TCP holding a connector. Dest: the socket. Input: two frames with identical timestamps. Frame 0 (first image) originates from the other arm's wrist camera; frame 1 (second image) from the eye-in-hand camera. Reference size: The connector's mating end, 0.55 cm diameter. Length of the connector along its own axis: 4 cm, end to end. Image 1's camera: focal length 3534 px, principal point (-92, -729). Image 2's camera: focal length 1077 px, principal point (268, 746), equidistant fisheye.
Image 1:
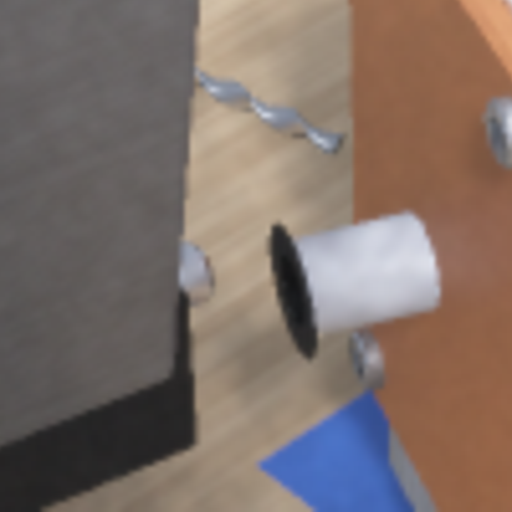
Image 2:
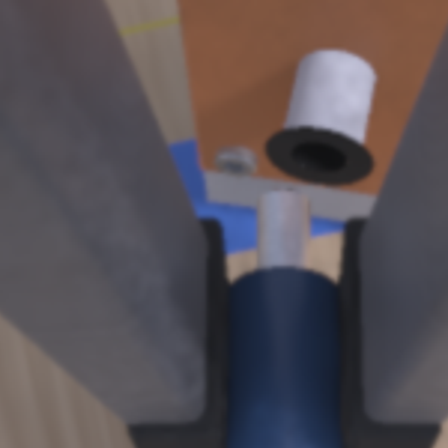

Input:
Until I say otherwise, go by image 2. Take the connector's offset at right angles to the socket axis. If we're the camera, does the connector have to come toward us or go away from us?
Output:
away from us
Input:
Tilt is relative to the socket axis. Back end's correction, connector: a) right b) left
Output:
b
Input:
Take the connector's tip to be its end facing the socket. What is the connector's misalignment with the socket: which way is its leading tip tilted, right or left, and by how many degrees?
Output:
Left, 10 degrees
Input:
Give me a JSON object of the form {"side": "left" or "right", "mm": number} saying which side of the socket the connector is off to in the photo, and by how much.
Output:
{"side": "left", "mm": 2.8}
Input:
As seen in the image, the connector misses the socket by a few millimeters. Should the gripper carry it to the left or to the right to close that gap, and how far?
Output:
To the right, 2.8 mm
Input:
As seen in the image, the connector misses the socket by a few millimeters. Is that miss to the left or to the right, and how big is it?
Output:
To the left, 2.8 mm
